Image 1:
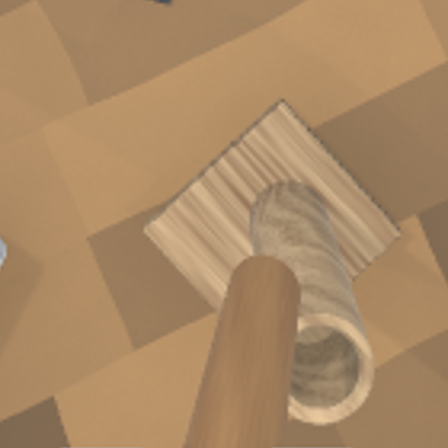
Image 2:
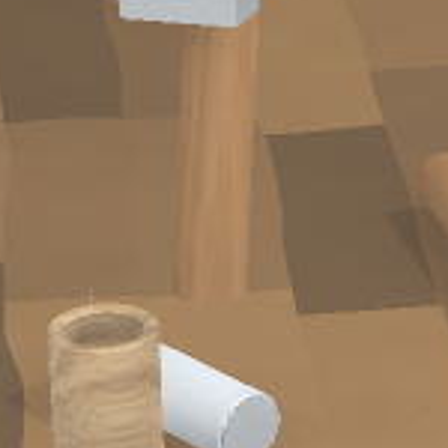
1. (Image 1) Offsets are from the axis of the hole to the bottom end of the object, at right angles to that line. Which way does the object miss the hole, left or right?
left

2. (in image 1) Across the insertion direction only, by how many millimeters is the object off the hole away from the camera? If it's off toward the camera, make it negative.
-15.8 mm

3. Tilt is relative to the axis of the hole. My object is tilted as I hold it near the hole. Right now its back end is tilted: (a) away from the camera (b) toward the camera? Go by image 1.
b

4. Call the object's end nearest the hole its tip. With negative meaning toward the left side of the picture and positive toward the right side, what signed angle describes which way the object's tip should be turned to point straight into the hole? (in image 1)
-9°

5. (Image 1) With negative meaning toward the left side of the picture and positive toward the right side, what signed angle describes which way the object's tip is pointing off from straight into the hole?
+9°

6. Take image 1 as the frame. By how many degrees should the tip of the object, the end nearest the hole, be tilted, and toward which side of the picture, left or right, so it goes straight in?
9° to the left
